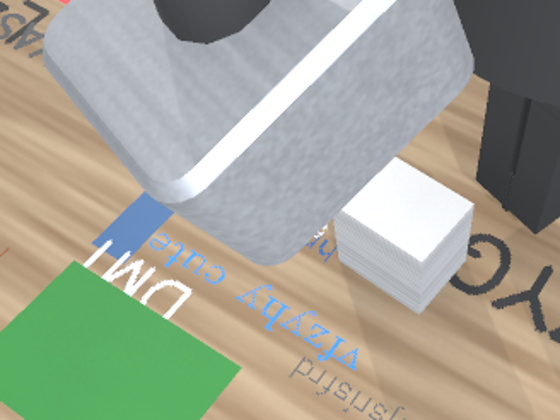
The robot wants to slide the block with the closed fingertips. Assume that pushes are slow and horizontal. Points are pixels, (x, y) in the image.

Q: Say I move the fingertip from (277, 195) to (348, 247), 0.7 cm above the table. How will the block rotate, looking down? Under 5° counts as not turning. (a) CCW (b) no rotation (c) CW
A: a
